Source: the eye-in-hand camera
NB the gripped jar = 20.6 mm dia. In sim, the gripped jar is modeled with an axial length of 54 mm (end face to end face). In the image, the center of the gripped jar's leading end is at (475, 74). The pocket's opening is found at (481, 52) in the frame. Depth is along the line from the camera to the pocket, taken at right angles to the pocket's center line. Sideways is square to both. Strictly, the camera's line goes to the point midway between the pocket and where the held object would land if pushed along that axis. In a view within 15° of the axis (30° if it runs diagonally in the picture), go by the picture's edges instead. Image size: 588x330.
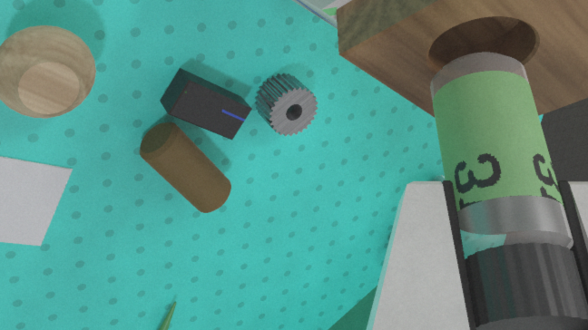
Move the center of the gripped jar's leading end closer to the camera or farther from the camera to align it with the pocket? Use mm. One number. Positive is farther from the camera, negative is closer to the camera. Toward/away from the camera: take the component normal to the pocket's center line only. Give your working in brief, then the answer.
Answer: Leading end at (475, 74), pocket at (481, 52)
Gap along the axis ≈ 1.9 mm
Pushed straight in, it lands at (473, 67)
Its miss has a component of 13.5 px farther from the camera
Scale that way ≈ 2.5 px/mm
Offset = 13.5 / 2.5 = 5.4 mm
=> -5.4
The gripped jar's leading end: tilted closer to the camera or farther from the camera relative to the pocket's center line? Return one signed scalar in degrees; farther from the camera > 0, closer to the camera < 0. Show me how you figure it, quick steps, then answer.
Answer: Leading end at (475, 74)
50 mm back along its center line: (525, 302)
If it were straight, that would be at (525, 302)
The difference has a component of 0.0 px farther from the camera
At about 1.32 px/mm, that's 0.0 / 1.32 = 0.0 mm
Its rear end leans asin(0.0 / 50) = 0° that way
=> 0
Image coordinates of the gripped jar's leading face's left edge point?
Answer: (438, 81)
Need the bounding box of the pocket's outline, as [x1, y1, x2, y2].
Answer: [428, 18, 536, 80]
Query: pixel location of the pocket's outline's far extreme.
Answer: (487, 79)
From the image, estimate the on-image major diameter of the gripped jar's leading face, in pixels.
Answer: 77 px
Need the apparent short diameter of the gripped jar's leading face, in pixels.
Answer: 40 px
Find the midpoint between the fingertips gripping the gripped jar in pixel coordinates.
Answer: (497, 188)
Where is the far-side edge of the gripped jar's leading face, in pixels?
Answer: (479, 92)
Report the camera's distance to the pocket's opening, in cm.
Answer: 13.6 cm
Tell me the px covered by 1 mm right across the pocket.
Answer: 4.8
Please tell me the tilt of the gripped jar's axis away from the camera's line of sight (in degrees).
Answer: 57 degrees
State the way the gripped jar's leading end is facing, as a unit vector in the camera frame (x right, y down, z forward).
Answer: [0.01, -0.83, 0.56]
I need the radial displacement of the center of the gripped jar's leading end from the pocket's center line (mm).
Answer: 5.9 mm
